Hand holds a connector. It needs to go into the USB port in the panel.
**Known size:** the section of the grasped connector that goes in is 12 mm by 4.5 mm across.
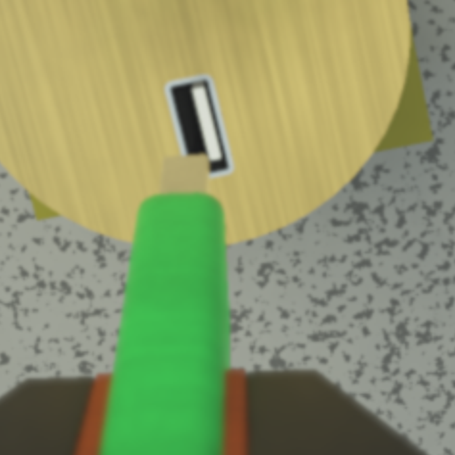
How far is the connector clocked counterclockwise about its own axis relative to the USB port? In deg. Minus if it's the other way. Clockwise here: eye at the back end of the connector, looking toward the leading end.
-10

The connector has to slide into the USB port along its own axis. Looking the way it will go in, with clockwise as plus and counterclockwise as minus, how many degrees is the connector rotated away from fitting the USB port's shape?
+10°

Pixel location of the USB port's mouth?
(199, 128)

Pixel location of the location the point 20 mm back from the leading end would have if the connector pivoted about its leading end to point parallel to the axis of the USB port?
(180, 320)

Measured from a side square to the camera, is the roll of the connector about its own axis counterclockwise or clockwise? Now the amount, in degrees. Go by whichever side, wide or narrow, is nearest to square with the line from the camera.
7° counterclockwise

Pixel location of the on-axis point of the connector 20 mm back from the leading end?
(181, 320)

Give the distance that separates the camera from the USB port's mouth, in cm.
15.2 cm

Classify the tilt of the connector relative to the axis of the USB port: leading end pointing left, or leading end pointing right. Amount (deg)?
0°

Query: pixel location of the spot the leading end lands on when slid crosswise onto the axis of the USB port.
(193, 235)

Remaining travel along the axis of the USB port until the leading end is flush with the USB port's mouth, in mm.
26.6 mm

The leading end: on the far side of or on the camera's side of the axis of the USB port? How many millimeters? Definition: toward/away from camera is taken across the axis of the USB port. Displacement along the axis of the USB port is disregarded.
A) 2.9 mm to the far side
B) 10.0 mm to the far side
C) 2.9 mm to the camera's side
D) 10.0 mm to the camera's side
C

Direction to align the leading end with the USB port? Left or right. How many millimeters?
0.7 mm right

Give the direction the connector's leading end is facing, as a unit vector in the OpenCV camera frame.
[0.02, -0.26, 0.97]

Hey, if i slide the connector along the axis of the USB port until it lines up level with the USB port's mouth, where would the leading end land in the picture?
(195, 106)

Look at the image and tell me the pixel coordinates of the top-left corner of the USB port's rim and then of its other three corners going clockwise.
(168, 86), (207, 78), (230, 169), (192, 177)
